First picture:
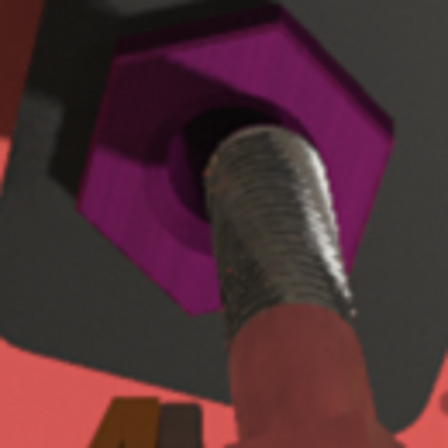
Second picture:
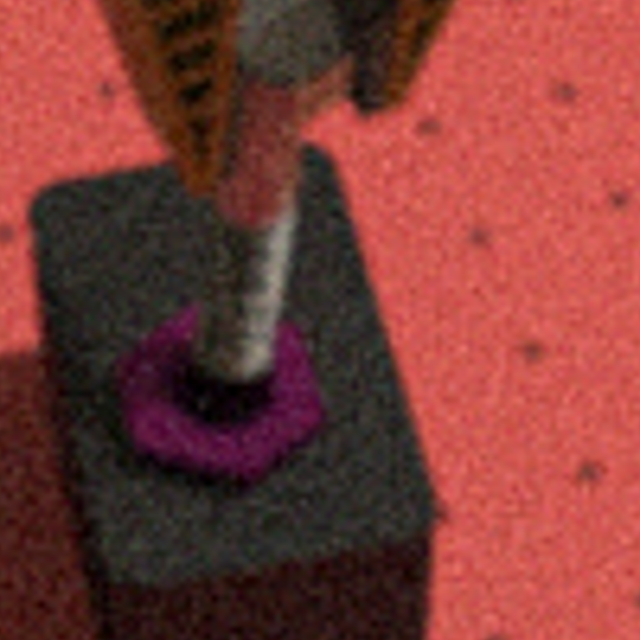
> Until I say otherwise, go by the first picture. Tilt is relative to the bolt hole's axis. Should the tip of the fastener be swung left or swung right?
It should be swung right.
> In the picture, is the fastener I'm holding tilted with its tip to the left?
Yes
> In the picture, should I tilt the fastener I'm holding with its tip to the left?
No
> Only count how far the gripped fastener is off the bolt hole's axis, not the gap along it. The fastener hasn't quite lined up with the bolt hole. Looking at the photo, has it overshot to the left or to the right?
It has overshot to the right.
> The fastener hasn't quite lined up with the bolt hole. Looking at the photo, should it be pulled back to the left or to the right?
It should be pulled back to the left.
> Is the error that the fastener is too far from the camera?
No
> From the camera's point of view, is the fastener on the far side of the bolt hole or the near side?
The near side
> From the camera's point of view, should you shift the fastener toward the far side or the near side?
The far side
